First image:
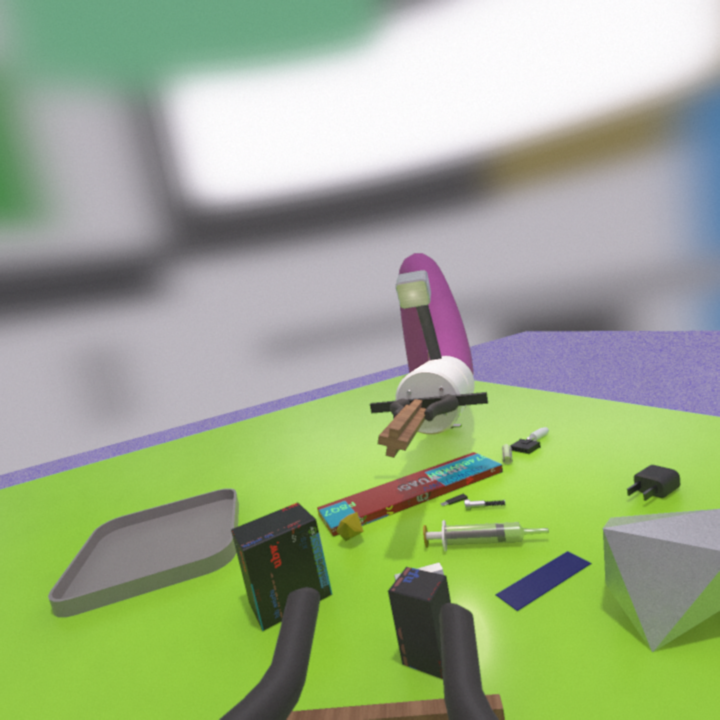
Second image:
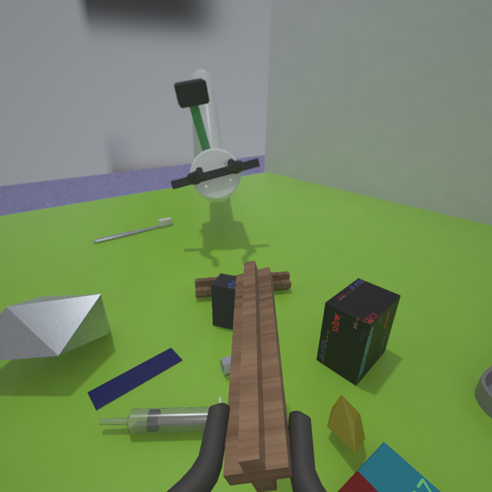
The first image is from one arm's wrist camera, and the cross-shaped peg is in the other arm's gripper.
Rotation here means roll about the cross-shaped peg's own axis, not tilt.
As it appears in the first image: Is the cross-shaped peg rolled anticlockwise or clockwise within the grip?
clockwise

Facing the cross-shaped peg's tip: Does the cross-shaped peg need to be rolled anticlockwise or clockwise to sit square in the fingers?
anticlockwise

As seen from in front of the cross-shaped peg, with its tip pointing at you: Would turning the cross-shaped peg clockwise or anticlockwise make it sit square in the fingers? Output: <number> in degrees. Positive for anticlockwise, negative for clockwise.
18
